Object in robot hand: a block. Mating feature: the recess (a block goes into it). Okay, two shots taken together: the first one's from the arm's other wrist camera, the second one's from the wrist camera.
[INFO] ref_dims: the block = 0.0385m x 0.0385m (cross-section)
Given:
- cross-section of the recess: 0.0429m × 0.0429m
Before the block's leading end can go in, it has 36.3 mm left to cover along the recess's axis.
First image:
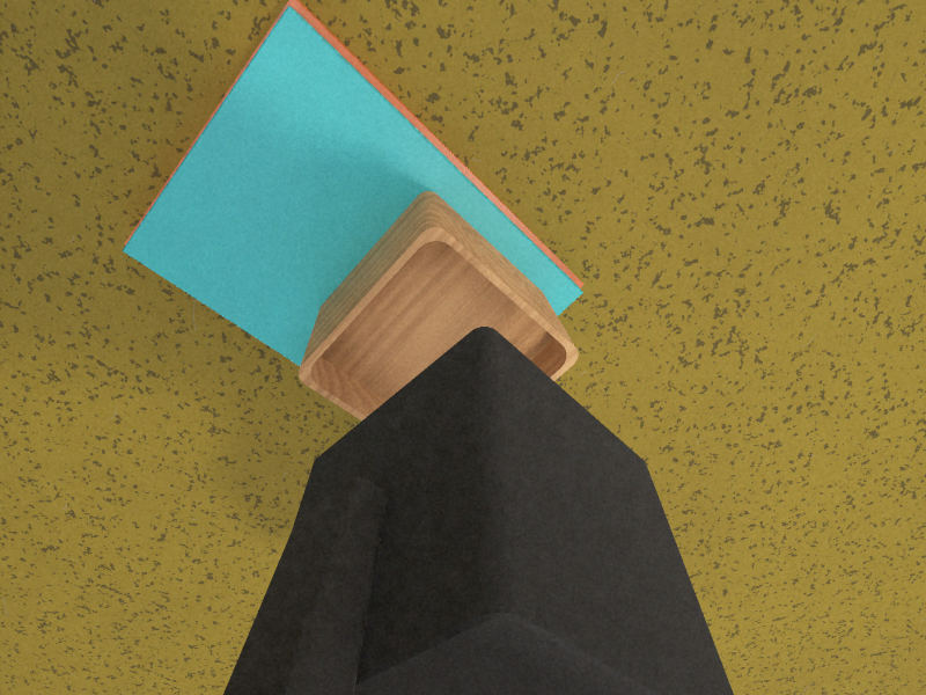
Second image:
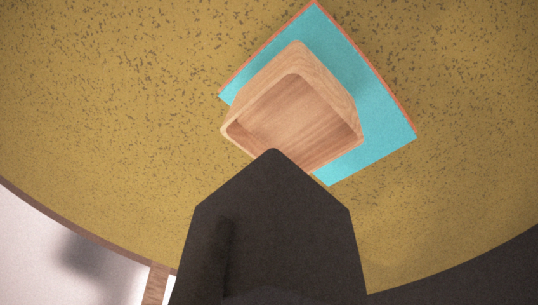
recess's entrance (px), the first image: (441, 365)
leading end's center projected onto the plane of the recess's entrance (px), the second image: (282, 140)
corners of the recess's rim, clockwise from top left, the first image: (434, 231), (574, 355), (446, 468), (302, 375)
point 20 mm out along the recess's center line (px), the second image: (288, 170)
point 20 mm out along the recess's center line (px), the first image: (448, 420)
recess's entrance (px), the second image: (291, 135)
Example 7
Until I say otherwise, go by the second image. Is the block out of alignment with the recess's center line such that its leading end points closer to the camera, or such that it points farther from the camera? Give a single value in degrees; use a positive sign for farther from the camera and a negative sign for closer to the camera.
+6
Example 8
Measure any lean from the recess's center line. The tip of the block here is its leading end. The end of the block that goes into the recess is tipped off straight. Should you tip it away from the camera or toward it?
toward
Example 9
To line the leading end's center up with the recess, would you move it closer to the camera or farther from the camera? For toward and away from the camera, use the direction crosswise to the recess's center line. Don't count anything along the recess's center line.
closer
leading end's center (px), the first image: (479, 464)
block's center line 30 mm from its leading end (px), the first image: (485, 672)
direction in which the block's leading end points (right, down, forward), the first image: [0.00, -0.57, 0.82]
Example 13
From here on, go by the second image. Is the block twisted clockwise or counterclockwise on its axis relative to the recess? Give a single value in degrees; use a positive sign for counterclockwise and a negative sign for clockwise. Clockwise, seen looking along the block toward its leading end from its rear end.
-1
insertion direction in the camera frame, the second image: [0.13, -0.68, 0.72]
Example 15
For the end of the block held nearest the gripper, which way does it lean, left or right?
right
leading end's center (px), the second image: (272, 211)
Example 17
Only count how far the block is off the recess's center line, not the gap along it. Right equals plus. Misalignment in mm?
-4 mm
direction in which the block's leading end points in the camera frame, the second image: [0.03, -0.61, 0.79]
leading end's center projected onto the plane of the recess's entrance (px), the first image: (458, 351)
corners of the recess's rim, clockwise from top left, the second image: (222, 131), (293, 68), (362, 140), (289, 182)
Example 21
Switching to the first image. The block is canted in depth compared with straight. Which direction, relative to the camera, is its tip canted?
Toward the camera
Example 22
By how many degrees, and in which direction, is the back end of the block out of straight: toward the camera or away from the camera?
5°, away from the camera
